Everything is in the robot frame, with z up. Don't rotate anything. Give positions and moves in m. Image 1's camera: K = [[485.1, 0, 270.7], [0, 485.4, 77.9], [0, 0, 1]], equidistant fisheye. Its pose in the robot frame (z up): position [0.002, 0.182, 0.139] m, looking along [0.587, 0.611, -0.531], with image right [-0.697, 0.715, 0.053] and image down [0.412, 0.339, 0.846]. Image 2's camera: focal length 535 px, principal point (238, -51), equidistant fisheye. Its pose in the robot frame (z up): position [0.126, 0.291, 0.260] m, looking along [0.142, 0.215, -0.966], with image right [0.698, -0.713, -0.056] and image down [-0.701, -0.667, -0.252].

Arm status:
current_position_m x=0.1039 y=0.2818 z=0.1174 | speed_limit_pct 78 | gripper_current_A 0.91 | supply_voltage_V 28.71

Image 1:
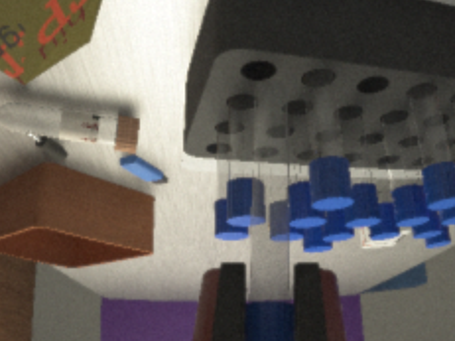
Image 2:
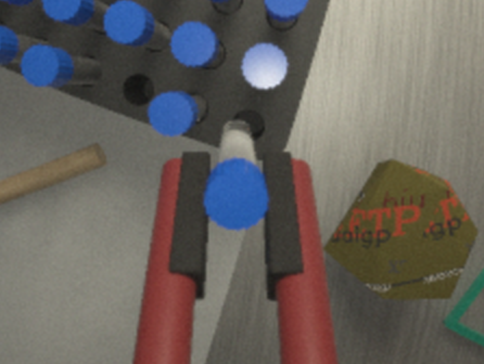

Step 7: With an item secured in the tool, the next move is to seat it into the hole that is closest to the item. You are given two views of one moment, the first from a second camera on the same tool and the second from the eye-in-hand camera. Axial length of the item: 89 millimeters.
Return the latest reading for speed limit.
78%
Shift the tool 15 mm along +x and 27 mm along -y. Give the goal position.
x=0.1189 y=0.2548 z=0.1174
